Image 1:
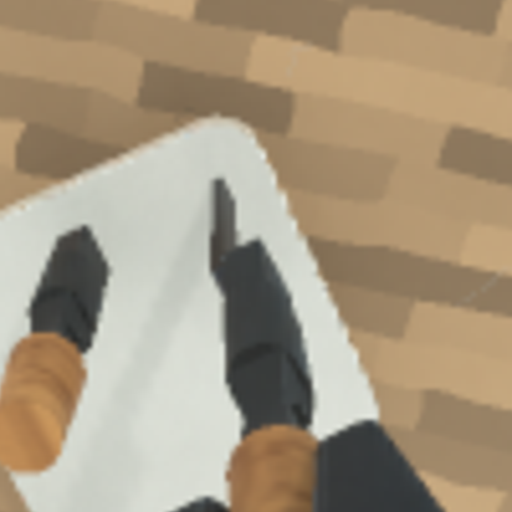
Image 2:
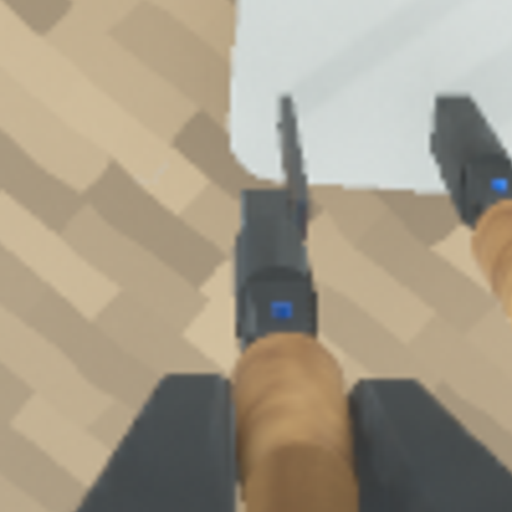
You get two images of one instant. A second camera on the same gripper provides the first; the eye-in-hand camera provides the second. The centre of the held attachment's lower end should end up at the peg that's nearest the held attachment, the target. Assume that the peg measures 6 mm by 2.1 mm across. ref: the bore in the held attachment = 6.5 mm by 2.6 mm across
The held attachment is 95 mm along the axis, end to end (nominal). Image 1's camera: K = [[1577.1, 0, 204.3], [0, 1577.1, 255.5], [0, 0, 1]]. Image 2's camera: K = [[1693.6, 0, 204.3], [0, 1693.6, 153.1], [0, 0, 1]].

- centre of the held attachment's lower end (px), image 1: (255, 275)
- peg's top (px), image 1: (225, 287)
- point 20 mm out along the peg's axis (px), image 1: (225, 328)
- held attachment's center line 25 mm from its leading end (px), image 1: (263, 335)
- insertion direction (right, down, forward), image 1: [0.01, -0.26, 0.96]
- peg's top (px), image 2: (301, 220)
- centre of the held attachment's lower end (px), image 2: (264, 224)
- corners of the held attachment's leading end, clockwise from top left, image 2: (241, 187), (289, 188), (286, 261), (239, 260)
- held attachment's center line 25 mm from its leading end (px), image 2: (270, 274)
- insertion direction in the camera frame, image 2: [0.01, -0.26, 0.96]
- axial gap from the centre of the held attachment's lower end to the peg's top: 2.0 mm
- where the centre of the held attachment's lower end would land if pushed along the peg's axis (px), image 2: (263, 220)
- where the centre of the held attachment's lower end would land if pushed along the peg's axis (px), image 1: (255, 271)

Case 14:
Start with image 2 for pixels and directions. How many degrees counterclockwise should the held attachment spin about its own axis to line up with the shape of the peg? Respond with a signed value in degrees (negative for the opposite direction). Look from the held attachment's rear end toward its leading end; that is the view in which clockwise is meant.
-3

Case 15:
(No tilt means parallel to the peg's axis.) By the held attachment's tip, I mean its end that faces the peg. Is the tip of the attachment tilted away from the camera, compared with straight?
Yes

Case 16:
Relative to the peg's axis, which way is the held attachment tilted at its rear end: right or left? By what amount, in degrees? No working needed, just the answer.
1° right

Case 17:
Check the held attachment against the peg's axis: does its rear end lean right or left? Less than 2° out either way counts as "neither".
neither
